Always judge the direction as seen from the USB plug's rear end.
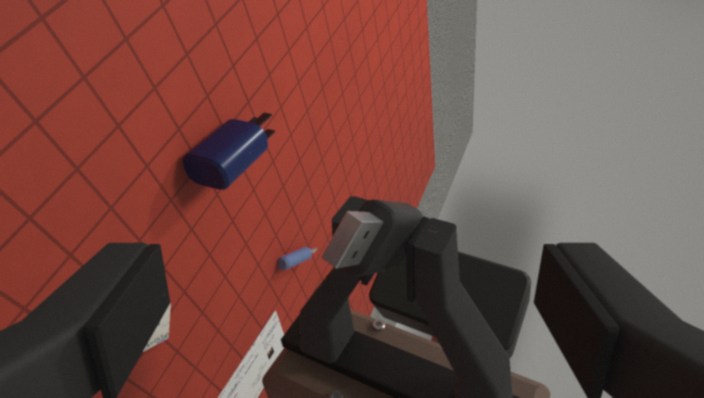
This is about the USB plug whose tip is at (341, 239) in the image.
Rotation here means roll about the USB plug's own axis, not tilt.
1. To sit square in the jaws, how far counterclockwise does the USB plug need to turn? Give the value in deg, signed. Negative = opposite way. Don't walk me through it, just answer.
-17
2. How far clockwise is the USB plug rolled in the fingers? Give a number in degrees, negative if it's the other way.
-17
